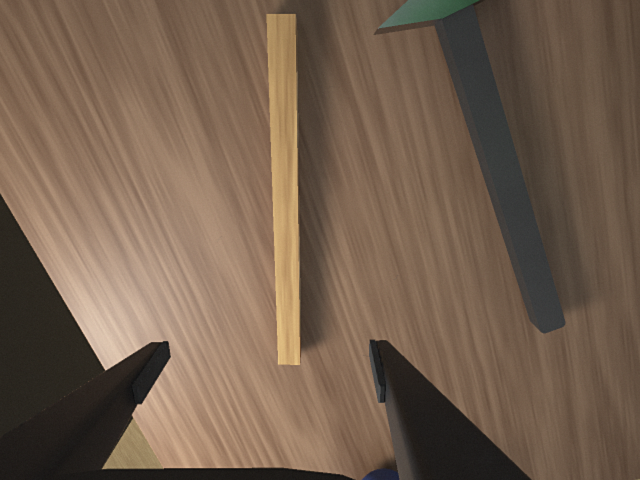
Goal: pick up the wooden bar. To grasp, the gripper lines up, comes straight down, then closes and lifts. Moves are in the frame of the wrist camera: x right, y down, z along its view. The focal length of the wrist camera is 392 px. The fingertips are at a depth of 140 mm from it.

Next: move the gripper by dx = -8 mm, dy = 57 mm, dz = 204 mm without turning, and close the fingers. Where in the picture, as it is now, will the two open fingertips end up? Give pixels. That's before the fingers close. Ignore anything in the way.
(249, 349) and (330, 348)

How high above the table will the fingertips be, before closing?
5 mm

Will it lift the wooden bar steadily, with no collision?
Yes
